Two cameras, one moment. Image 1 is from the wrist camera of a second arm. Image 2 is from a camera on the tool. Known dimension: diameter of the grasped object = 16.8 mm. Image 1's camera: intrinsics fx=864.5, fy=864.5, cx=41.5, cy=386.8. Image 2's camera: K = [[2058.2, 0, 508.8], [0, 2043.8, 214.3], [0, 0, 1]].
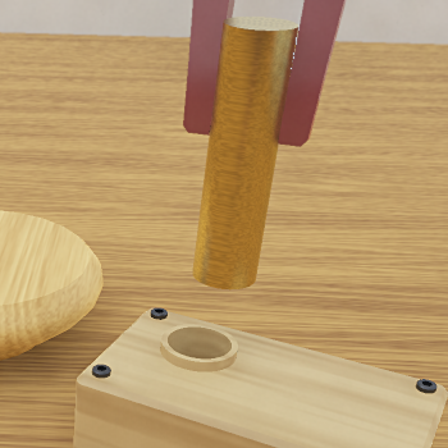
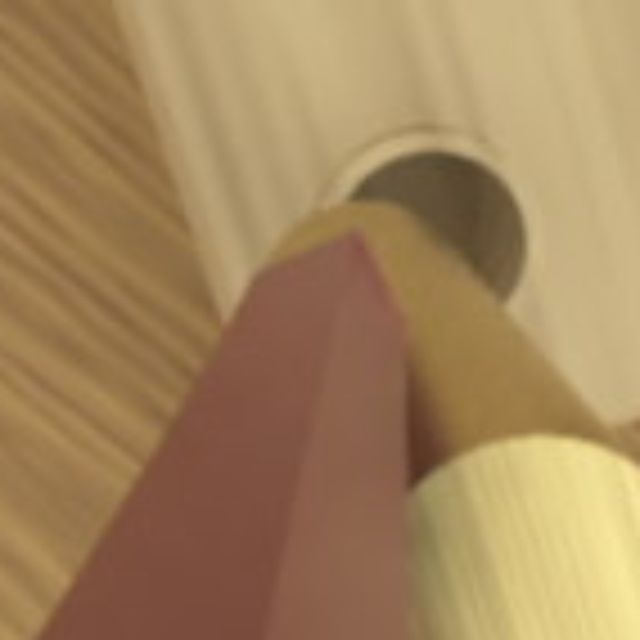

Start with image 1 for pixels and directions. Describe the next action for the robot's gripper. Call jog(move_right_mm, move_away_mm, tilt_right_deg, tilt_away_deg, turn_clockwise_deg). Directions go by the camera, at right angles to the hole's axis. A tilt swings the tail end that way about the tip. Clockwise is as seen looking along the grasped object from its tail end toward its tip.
jog(-4.0, -7.2, 0, 0, 0)
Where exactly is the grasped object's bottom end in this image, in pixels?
(224, 275)
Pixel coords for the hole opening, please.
(199, 342)
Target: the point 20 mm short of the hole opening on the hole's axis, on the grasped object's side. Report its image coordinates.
(208, 275)
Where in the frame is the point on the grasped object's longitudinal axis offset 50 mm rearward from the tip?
(252, 81)
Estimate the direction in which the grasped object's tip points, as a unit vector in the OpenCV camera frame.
[-0.02, 0.84, 0.54]
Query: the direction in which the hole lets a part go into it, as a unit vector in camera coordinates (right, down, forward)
[-0.02, 0.84, 0.54]
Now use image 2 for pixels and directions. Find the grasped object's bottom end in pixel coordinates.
(362, 304)
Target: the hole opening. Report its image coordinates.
(430, 247)
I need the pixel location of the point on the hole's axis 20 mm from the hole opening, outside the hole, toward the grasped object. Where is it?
(472, 299)
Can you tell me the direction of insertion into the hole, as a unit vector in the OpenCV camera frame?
[-0.20, -0.19, 0.96]
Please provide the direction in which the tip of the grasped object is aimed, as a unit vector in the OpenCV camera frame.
[-0.20, -0.19, 0.96]
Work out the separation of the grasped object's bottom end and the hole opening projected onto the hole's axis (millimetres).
17.1 mm
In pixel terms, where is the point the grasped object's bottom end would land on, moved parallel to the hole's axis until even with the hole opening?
(336, 259)
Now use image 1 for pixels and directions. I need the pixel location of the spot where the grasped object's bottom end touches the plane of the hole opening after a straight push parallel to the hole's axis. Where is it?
(215, 331)
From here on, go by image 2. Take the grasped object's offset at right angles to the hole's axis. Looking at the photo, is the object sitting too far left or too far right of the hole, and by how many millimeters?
Too far left, 8.2 mm
